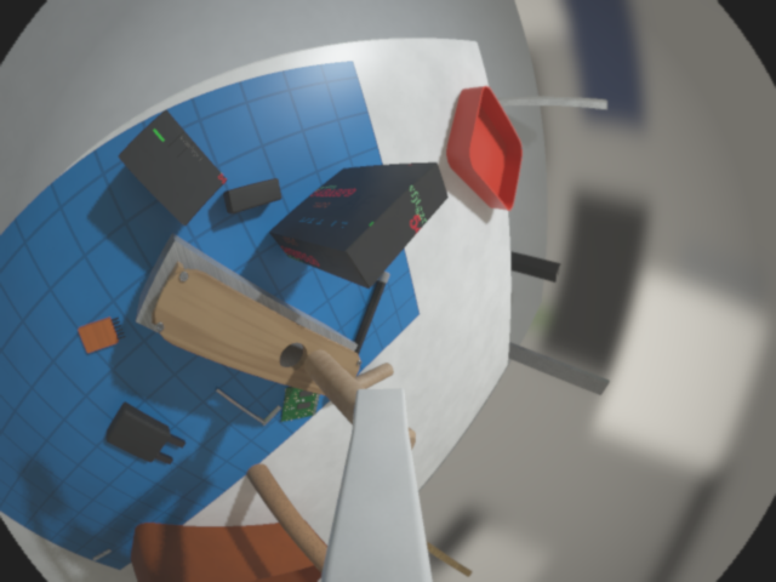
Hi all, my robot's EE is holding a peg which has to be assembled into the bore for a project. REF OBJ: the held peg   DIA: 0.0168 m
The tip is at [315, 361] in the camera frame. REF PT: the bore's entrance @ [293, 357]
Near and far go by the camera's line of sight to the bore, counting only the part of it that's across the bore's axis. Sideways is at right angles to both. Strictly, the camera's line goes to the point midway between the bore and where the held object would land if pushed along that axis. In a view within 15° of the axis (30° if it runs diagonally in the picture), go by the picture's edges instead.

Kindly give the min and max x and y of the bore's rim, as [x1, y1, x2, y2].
[279, 342, 307, 371]
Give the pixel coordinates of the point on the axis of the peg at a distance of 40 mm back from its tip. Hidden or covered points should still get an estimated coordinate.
[352, 400]
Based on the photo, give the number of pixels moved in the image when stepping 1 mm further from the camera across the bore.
1.4
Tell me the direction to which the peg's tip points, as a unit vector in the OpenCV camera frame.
[-0.61, -0.29, 0.73]
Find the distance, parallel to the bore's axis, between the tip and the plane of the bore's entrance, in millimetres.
2.1 mm
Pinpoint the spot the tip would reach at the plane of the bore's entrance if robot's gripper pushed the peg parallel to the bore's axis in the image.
[313, 359]
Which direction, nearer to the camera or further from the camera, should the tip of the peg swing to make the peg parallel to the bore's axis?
nearer
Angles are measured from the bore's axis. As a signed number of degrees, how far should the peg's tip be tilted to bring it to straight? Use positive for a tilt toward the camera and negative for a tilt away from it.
+4°
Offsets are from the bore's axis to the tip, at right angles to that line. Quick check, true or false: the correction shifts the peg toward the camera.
True
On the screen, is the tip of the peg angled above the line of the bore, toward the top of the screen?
Yes
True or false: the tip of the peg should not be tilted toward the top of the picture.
True
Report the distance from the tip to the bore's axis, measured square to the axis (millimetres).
14.3 mm
